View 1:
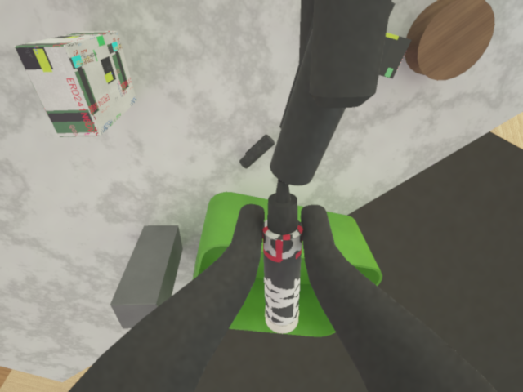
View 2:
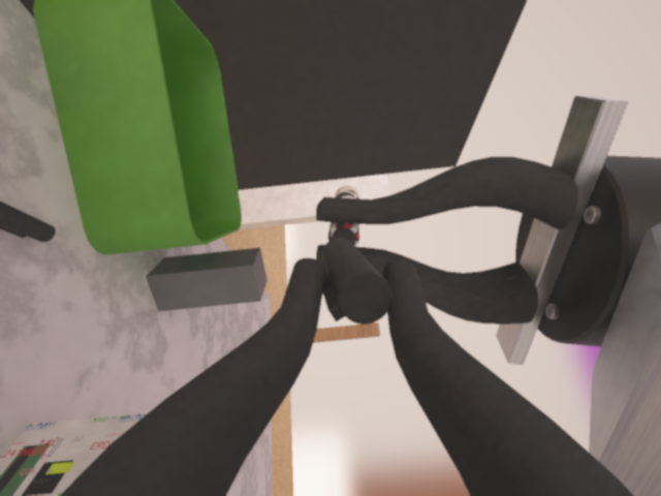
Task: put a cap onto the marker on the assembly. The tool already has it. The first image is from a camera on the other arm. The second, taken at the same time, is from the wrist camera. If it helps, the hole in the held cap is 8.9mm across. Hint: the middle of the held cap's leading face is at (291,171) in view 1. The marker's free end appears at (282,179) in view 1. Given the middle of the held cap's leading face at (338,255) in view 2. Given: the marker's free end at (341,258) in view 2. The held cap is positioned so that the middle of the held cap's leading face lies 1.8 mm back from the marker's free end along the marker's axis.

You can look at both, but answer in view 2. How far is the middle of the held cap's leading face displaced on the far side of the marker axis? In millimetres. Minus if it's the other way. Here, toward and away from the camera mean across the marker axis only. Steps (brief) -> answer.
View 2: leading end at (338,255), marker at (341,258)
View 1: leading end at (291,171), marker at (282,179)
Let g be the gap along the axis, d the offset away from view 2's camera, and s the offset to the right in view 2
s ≈ -1.1 mm
In view 2 it looks -0.8 mm out along the axis: 0.5 g + 0.86 d + 0.01 s = -0.8
In view 1 it looks 2.1 mm out along the axis: 0.88 g + 0.02 d - 0.47 s = 2.1
Solving: g = 1.8 mm, d = -2.0 mm
Answer: -2.0
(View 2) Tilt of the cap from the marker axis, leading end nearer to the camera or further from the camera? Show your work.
Leading end at (338,255)
30 mm back along its center line: (359,289)
If it were straight, that would be at (331,321)
The difference has a component of 30.7 px nearer to the camera
At about 3.63 px/mm, that's 30.7 / 3.63 = 8.5 mm
Its rear end leans asin(8.5 / 30) = 16° that way, so its leading end points further from the camera
Answer: Further
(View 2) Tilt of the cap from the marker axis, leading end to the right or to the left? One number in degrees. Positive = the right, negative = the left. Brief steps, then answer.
Leading end at (338,255)
30 mm back along its center line: (359,289)
If it were straight, that would be at (331,321)
The difference has a component of 24.6 px to the right
At about 4.55 px/mm, that's 24.6 / 4.55 = 5.4 mm
Its rear end leans asin(5.4 / 30) = 10° that way, so its leading end points to the left
Answer: -10
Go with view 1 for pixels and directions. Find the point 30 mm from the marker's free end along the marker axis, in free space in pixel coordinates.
(283,37)
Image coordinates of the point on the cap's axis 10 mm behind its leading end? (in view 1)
(304,136)
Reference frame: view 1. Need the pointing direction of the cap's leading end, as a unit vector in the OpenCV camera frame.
[-0.23, 0.70, 0.67]
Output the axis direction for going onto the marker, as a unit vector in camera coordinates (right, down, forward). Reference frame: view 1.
[0.03, 0.86, 0.52]
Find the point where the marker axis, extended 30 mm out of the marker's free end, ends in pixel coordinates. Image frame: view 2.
(336,323)
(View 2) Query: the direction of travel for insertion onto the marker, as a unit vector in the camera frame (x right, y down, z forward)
[0.07, -0.48, 0.88]
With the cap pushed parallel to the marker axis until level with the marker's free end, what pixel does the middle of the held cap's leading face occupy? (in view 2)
(338,252)
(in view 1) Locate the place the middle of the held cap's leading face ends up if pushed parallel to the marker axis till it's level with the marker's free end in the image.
(290,178)
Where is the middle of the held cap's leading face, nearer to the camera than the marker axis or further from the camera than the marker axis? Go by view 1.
Further
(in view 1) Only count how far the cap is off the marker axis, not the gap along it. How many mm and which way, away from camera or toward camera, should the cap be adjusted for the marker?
1.0 mm toward the camera.
